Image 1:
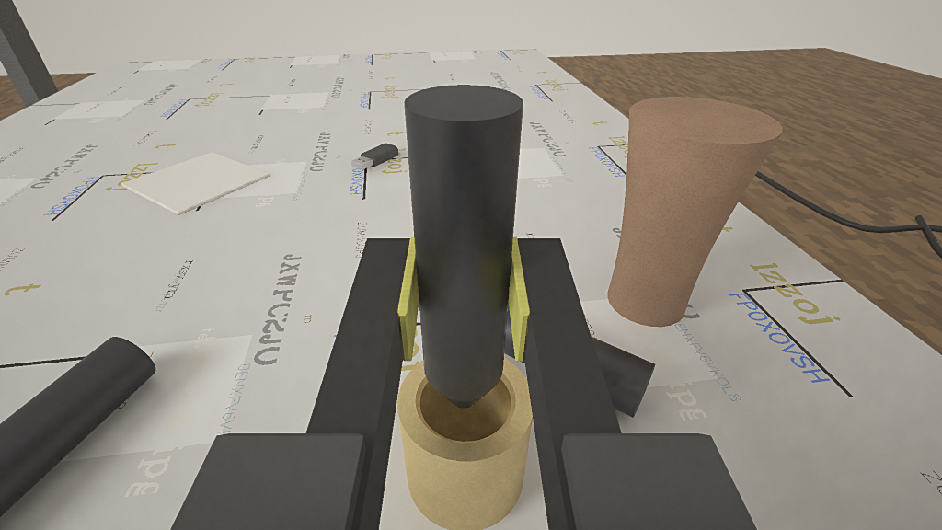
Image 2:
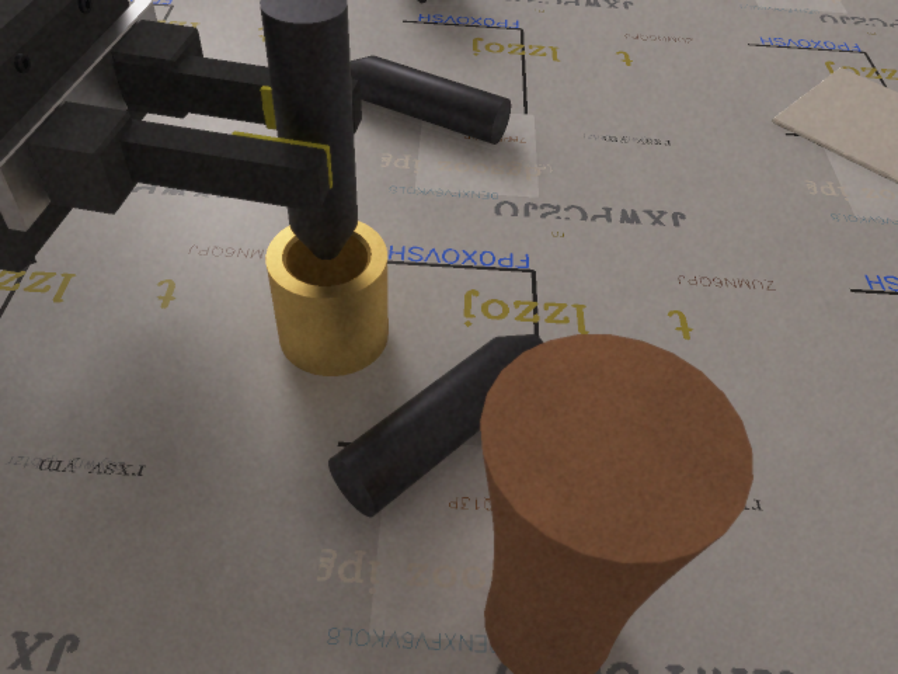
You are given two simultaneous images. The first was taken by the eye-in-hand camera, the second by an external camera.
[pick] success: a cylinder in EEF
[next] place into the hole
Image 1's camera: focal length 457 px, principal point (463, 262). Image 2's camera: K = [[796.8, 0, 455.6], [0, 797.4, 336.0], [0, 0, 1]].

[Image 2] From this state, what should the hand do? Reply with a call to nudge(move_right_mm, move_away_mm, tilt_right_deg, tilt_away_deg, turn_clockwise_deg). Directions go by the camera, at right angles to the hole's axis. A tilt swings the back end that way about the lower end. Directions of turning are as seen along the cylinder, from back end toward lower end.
nudge(0.0, -0.6, 0, 0, 0)
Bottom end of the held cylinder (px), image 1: (463, 396)
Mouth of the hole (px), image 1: (465, 397)
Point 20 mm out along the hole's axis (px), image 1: (465, 350)
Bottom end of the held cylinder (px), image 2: (326, 251)
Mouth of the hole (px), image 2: (327, 255)
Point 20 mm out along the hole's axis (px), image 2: (322, 208)
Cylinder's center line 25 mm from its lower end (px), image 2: (321, 191)
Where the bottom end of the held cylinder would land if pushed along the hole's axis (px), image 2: (326, 253)
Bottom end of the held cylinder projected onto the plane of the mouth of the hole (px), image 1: (463, 398)
